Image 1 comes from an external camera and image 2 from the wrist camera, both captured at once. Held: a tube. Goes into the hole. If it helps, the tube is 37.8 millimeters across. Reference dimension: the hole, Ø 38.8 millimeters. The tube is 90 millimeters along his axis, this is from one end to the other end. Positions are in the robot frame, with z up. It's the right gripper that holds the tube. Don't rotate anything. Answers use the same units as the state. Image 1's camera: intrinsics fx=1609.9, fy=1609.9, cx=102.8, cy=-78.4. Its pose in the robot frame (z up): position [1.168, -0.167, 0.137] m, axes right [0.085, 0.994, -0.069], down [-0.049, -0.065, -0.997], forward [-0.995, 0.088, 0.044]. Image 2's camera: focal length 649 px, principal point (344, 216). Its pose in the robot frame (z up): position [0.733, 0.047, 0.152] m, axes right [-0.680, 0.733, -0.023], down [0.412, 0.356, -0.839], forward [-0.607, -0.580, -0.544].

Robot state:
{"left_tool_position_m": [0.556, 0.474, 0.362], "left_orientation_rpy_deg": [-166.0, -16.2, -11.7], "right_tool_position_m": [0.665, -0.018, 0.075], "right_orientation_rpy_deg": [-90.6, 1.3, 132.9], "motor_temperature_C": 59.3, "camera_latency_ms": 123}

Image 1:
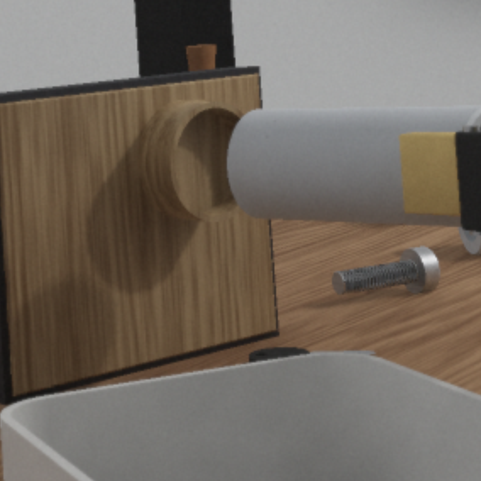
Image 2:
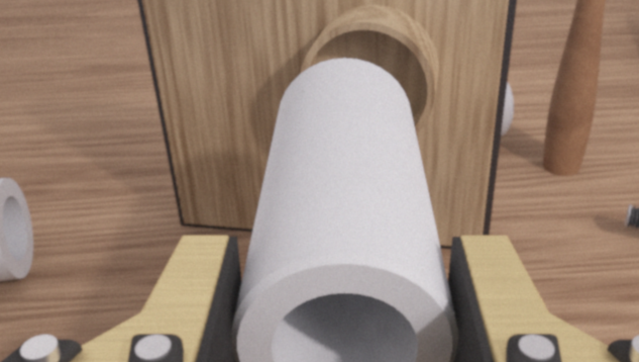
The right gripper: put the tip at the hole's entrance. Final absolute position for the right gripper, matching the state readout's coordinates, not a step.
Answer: [0.642, -0.030, 0.074]

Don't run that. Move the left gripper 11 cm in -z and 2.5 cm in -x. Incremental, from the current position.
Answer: [-0.025, 0.000, -0.110]

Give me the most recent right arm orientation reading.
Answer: [-90.6, 1.3, 132.9]
